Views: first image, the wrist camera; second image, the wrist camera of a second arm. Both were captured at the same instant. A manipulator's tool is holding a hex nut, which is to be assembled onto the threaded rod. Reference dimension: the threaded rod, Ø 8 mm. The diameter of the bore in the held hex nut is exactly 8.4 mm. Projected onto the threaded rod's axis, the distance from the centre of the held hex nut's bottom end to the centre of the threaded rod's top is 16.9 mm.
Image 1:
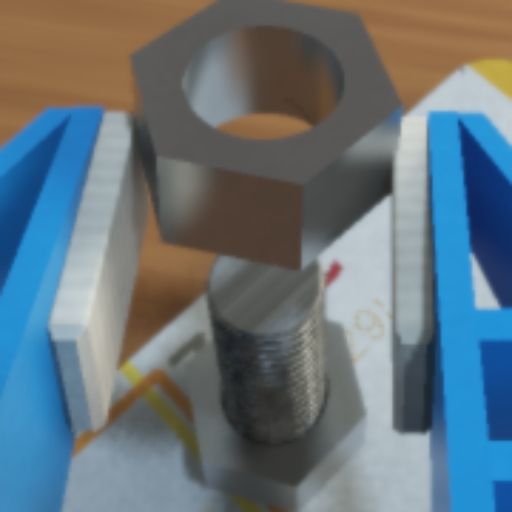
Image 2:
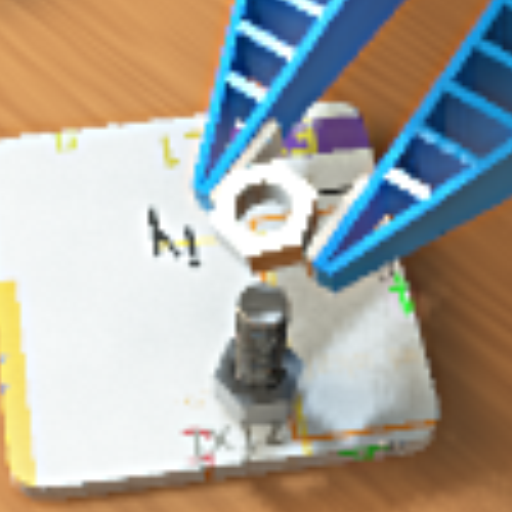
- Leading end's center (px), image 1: (264, 168)
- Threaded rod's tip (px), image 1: (265, 280)
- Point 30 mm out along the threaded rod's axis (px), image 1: (243, 10)
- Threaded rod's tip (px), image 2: (263, 303)
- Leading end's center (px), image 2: (268, 229)
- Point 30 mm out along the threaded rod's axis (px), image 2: (270, 179)
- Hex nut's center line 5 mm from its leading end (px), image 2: (264, 213)
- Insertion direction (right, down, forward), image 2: [0.02, 0.55, 0.83]
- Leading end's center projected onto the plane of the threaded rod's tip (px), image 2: (264, 295)
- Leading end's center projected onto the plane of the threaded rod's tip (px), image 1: (273, 298)
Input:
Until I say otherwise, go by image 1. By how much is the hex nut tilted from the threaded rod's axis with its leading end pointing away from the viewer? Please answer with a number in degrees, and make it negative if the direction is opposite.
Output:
-12.3
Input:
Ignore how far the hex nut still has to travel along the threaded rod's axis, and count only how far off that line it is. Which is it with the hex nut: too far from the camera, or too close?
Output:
Too close to the camera, 1 mm.
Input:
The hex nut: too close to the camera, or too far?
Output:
Too close
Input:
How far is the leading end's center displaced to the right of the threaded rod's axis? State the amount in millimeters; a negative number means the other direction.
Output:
0
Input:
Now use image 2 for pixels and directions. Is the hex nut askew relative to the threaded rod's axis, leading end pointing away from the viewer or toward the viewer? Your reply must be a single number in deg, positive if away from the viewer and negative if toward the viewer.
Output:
+9.7
